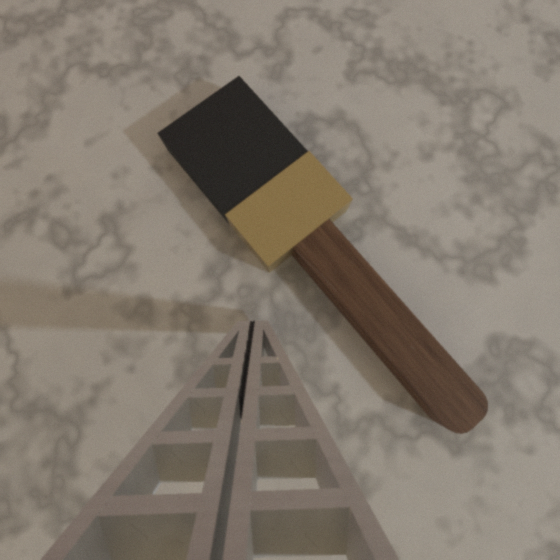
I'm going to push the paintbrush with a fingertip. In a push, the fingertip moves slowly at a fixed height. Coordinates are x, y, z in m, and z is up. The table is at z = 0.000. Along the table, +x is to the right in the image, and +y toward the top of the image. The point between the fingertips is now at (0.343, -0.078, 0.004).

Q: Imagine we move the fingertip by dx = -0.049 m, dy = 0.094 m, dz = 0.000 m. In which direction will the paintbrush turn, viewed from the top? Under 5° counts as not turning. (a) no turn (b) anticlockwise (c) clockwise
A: a

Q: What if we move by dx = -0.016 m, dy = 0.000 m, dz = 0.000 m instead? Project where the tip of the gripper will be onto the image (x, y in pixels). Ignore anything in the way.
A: (212, 329)

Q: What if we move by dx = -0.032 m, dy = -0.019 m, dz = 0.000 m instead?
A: (167, 381)

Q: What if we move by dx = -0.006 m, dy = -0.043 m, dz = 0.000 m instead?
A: (234, 450)
